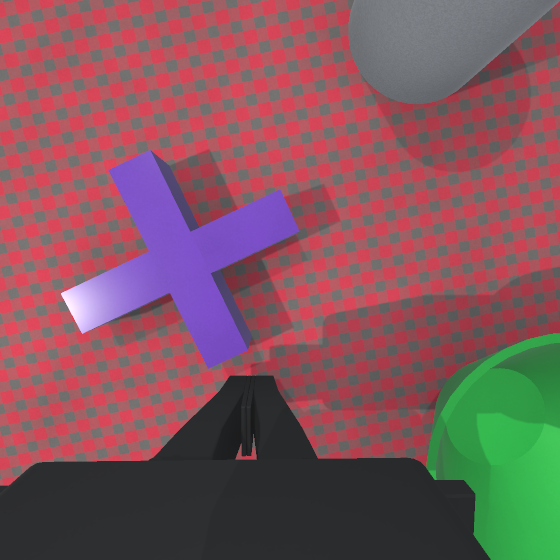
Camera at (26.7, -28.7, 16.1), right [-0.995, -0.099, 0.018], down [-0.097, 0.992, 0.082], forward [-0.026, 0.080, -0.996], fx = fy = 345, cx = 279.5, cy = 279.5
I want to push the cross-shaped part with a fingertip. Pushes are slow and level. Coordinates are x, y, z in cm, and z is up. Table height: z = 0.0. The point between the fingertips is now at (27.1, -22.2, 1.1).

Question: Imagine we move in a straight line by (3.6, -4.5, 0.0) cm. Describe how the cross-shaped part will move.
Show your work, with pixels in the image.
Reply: The push goes from (251, 395) to (177, 289).
In the image, it goes mostly up.
The center of mass is at (187, 261).
The push's line passes left of the center of mass.
Pushing up, left of the center of mass, turns it clockwise.
Answer: It slides, and turns clockwise by about 25° (seen from above).
